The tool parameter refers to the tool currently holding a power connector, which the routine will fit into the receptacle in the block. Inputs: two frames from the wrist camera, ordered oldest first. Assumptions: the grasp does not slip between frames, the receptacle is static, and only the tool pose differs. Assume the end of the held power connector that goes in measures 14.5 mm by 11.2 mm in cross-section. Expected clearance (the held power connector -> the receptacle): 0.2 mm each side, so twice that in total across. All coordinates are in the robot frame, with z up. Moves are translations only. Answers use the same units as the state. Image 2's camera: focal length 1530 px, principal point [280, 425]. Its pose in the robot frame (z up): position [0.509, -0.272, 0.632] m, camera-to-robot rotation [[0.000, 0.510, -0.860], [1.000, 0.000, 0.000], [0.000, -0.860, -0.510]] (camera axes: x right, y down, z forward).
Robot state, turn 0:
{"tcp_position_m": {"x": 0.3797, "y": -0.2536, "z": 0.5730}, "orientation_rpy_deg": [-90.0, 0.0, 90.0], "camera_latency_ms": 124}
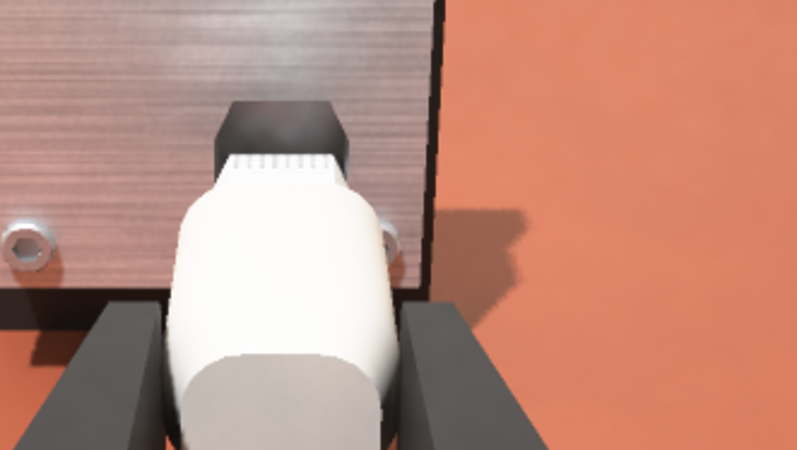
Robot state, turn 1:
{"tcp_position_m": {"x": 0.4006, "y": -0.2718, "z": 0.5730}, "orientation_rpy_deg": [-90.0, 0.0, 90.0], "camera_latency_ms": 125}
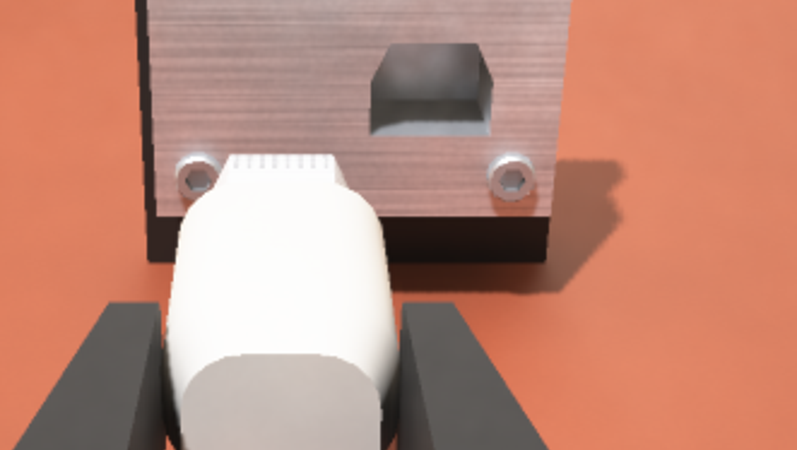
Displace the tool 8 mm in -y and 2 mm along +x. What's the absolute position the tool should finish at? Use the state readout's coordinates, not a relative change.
{"x": 0.4026, "y": -0.2798, "z": 0.5730}
